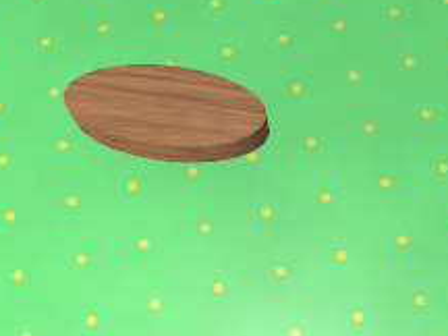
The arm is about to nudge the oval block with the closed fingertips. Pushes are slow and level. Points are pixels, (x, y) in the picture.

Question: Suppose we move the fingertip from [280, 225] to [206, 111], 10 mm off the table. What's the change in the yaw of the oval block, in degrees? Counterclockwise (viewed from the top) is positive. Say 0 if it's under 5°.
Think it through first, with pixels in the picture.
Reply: In the picture, it goes mostly up.
The center of mass is at [167, 113].
The push's line passes right of the center of mass.
Pushing up, right of the center of mass, turns it counterclockwise.
Answer: 24
